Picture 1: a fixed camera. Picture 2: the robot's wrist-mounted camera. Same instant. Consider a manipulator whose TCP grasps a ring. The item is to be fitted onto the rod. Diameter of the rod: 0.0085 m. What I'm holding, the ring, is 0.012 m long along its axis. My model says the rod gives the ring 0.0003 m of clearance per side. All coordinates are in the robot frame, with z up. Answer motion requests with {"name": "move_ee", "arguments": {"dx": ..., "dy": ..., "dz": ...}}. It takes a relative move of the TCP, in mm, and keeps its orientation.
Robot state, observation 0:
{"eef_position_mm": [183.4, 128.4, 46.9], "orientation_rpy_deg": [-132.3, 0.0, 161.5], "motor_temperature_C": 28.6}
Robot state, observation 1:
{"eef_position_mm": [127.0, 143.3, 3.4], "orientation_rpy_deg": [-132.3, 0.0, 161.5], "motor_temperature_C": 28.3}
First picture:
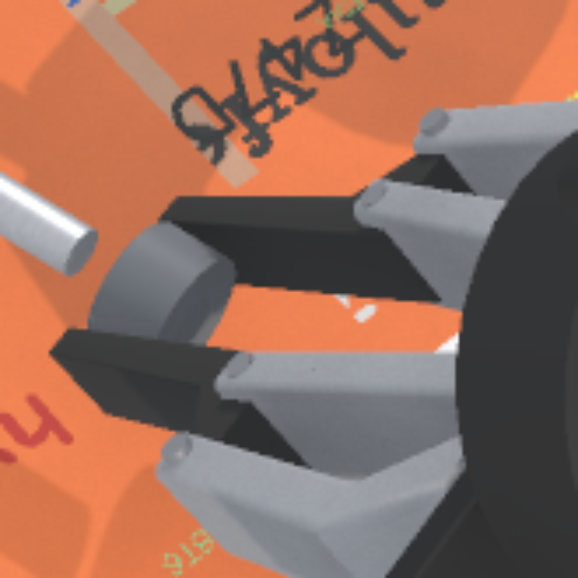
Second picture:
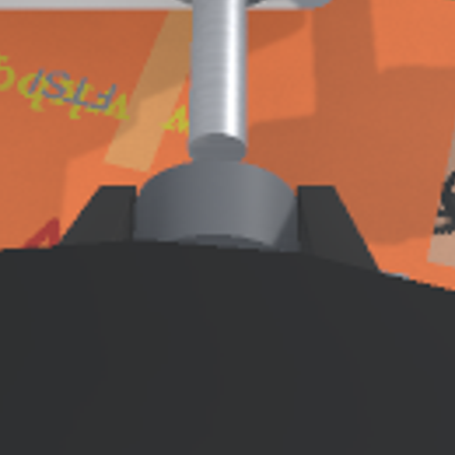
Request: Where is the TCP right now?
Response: [127.0, 143.3, 3.4]
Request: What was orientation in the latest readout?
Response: [-132.3, 0.0, 161.5]
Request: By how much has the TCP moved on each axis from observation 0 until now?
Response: [-56.4, 14.9, -43.5]
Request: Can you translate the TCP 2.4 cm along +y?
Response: {"name": "move_ee", "arguments": {"dx": 0.0, "dy": 24.0, "dz": 0.0}}
